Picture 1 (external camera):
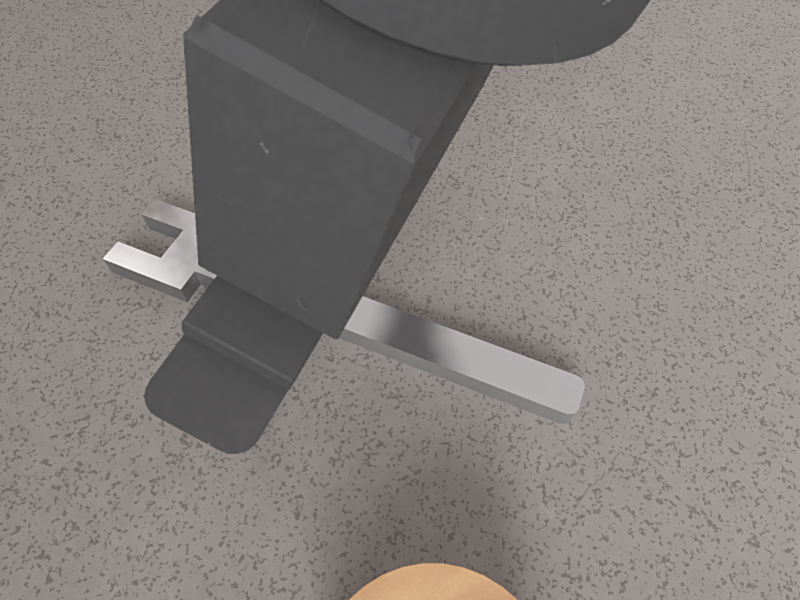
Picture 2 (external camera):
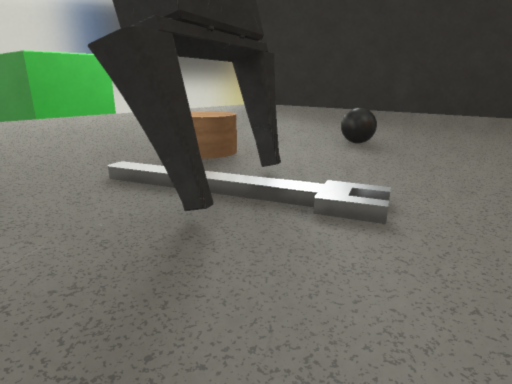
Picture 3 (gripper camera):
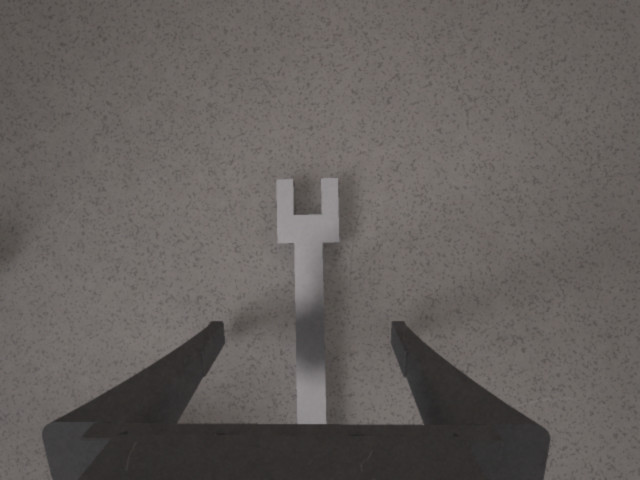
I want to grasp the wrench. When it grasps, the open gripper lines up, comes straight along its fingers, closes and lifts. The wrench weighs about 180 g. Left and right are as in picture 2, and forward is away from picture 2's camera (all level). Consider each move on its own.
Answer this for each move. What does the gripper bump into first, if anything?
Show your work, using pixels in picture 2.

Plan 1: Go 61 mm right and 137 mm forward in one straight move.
Path of the gripper's tip: (242, 181) to (312, 141)
Height above the table: 6 mm to 6 mm
After 34 mm, a finger hits the wrench at (226, 180).
Answer: The wrench

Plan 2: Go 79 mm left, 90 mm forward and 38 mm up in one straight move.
Path of the gripper's tip: (242, 181) to (144, 102)
Height above the table: 6 mm to 44 mm
After 56 mm, a finger hits the cylinder at (215, 116).
Answer: The cylinder
